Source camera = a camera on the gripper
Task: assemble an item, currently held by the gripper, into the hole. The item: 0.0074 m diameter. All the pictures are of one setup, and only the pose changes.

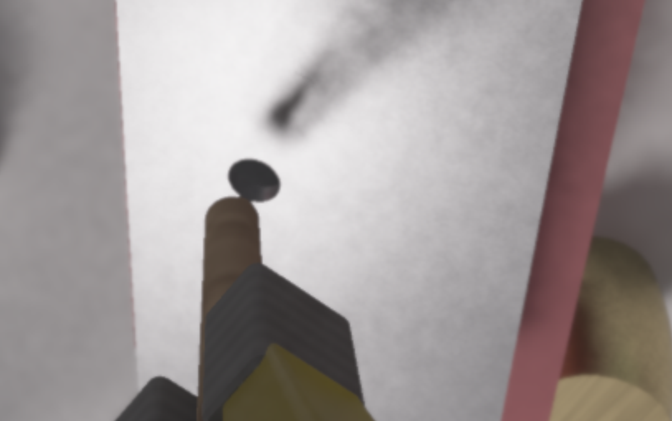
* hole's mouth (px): (254, 180)
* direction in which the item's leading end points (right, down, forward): [0.00, -0.31, 0.95]

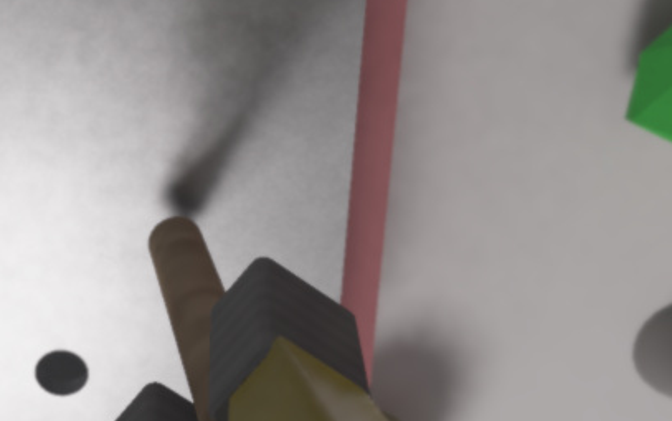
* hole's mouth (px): (61, 373)
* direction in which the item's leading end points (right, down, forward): [-0.20, -0.25, 0.95]

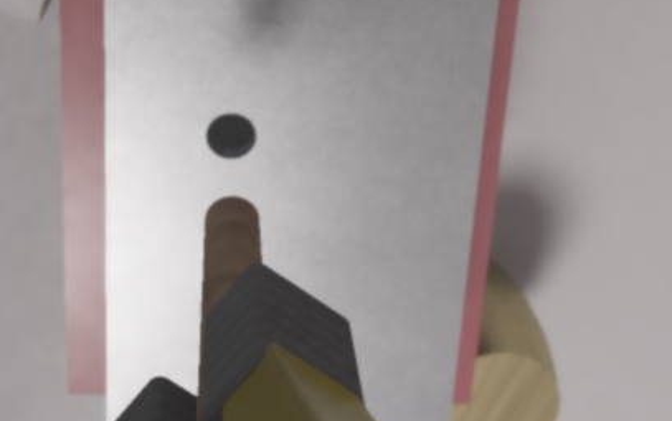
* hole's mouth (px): (231, 136)
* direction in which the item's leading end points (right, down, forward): [0.00, -0.31, 0.95]

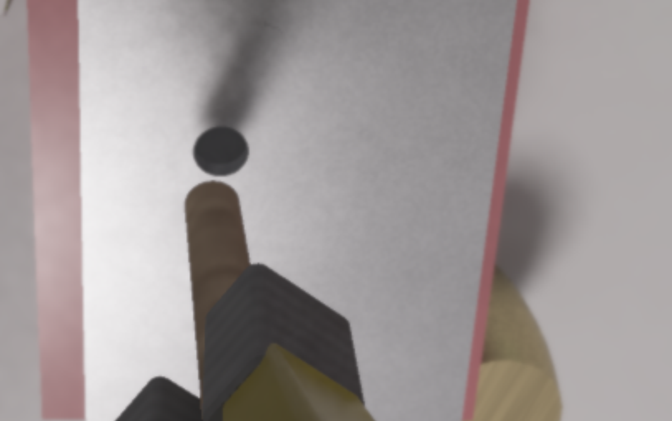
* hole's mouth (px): (220, 151)
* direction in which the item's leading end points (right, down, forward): [-0.08, -0.38, 0.92]

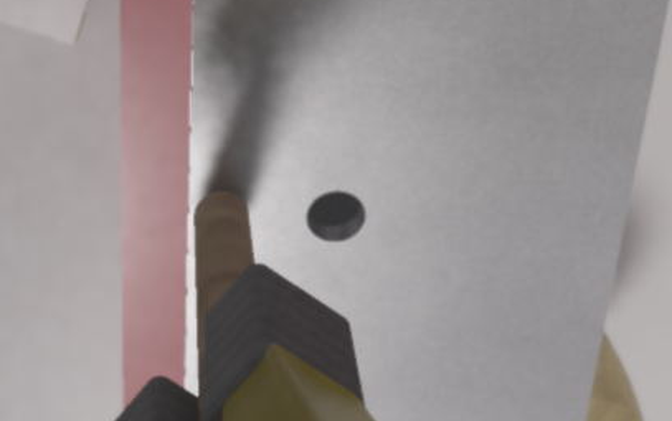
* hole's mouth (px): (335, 216)
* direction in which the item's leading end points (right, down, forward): [-0.04, -0.33, 0.94]

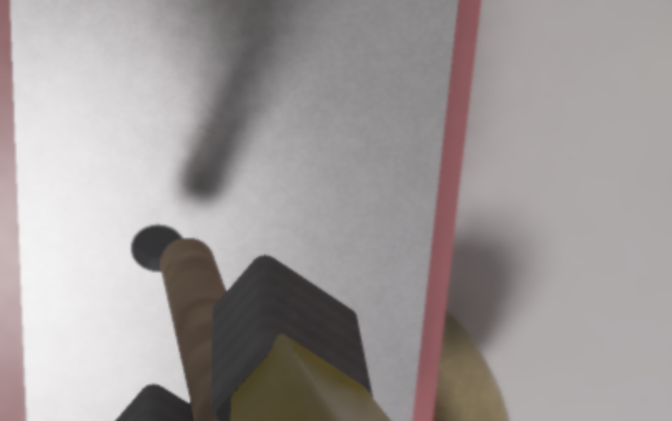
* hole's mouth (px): (158, 248)
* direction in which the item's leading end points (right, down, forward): [-0.15, -0.17, 0.97]

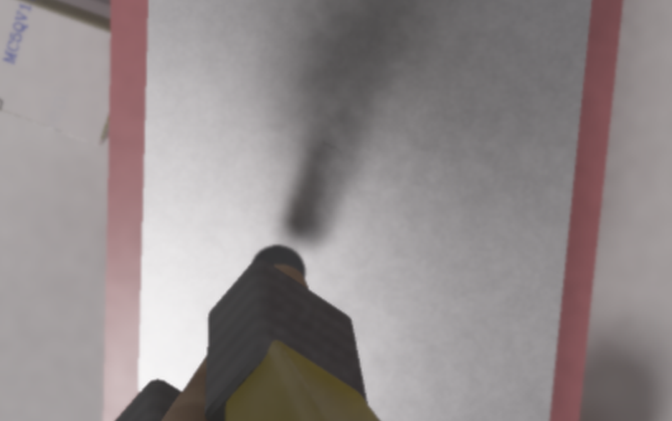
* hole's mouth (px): (278, 271)
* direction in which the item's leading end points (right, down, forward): [0.22, -0.03, 0.97]
